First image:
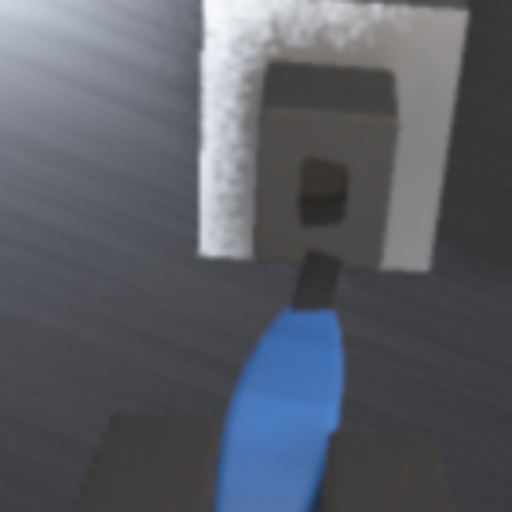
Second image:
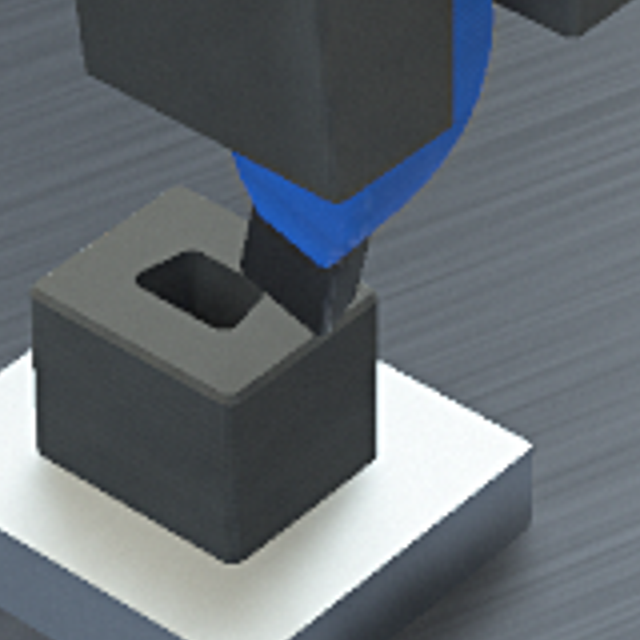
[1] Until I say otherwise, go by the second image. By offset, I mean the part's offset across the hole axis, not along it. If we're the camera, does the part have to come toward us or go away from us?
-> away from us
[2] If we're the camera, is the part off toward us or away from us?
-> toward us
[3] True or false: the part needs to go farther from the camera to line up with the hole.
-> True
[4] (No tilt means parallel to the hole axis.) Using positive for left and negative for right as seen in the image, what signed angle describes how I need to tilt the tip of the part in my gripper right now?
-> -7°
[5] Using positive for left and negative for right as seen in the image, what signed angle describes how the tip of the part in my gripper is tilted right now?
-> 7°
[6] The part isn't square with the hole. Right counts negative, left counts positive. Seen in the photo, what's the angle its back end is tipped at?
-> -7°
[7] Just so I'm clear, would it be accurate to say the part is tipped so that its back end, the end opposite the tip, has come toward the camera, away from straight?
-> Yes
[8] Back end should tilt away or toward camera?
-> away
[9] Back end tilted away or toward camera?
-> toward
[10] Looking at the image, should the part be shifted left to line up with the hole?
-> Yes
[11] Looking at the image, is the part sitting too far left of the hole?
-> No
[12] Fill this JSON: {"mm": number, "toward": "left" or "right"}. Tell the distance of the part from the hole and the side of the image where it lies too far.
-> {"mm": 5.3, "toward": "right"}
